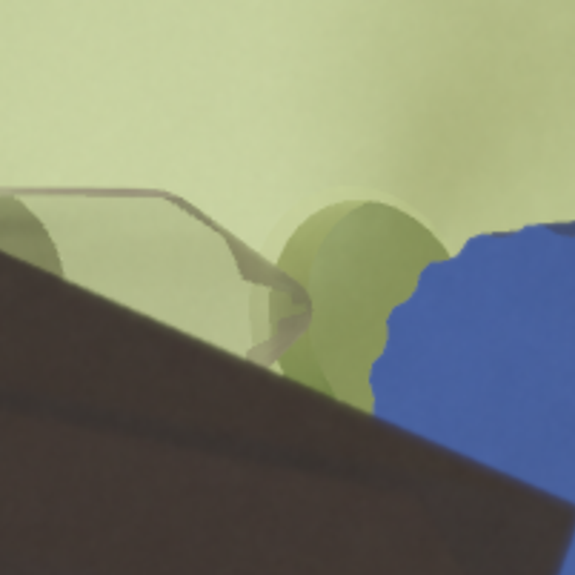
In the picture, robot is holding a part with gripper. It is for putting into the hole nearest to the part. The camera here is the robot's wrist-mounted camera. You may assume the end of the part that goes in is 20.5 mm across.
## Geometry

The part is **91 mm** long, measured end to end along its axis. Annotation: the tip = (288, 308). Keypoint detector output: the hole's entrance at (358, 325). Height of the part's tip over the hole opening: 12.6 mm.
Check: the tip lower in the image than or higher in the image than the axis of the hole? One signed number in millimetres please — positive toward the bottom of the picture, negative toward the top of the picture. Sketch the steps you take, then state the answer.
Tip at (288, 308), hole at (358, 325)
Gap along the axis ≈ 12.6 mm
Pushed straight in, it lands at (373, 298)
Its miss has a component of 25.1 px toward the top of the picture
Scale that way ≈ 11.33 px/mm
Offset = 25.1 / 11.33 = 2.2 mm
Answer: -2.2
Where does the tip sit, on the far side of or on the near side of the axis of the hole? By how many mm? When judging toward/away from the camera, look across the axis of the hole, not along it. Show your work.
Tip at (288, 308), hole at (358, 325)
Gap along the axis ≈ 12.6 mm
Pushed straight in, it lands at (373, 298)
Its miss has a component of 19.6 px to the near side
Scale that way ≈ 9.04 px/mm
Offset = 19.6 / 9.04 = 2.2 mm
Answer: near side, 2.2 mm
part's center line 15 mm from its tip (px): (175, 314)
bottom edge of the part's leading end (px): (292, 338)
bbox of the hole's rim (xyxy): [260, 201, 467, 453]
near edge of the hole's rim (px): (464, 312)
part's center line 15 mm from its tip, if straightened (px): (175, 321)
